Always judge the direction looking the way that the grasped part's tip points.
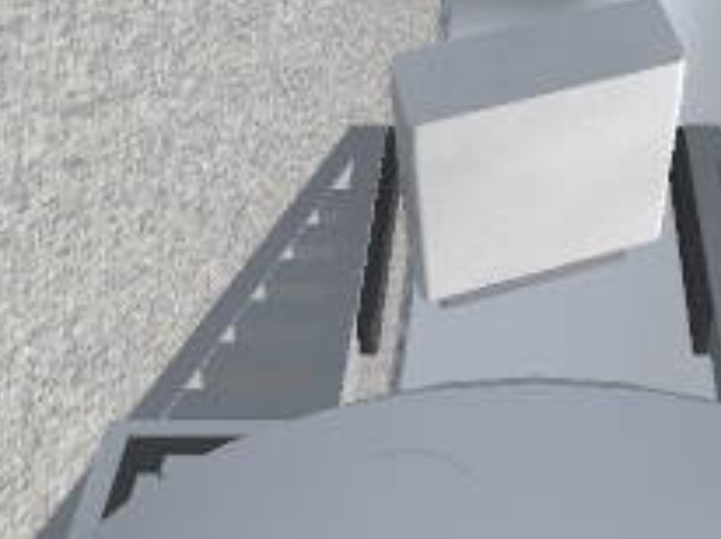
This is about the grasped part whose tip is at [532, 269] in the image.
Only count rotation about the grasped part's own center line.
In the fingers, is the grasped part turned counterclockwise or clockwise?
Counterclockwise
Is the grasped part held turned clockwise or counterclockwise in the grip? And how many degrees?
Counterclockwise, 17°
